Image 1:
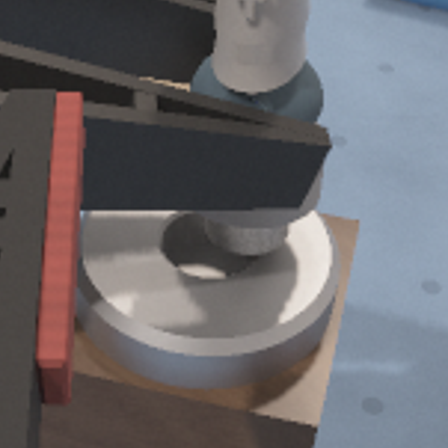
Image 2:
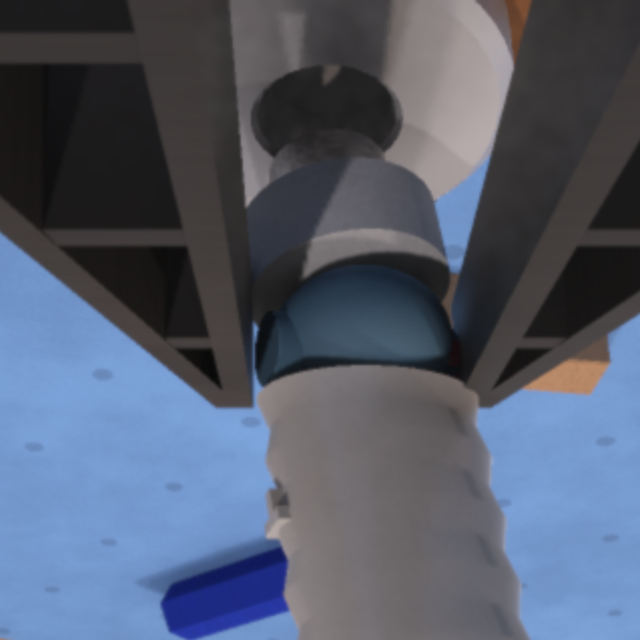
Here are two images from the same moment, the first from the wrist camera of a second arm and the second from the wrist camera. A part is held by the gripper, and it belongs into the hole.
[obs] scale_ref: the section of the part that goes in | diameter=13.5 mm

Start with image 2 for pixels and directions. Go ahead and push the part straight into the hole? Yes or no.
No. Tilt the part's tail end 8° left, pivoting on its tip. Move the part 6 mm closer to the camera. Then slide it straight in.

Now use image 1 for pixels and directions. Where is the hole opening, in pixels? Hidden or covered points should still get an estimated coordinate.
[210, 239]

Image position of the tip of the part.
[246, 230]

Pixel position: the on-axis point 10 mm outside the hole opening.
[214, 192]

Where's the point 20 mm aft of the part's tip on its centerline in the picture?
[255, 121]

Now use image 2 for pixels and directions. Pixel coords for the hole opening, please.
[326, 121]

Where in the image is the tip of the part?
[326, 168]

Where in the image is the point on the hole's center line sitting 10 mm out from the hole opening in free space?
[327, 191]

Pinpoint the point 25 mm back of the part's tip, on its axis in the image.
[360, 350]

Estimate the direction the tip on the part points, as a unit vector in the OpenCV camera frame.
[-0.14, -0.87, 0.47]

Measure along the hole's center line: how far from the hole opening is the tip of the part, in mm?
2 mm

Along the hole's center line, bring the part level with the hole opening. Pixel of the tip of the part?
[326, 156]

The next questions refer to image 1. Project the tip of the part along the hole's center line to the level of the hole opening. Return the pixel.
[245, 238]
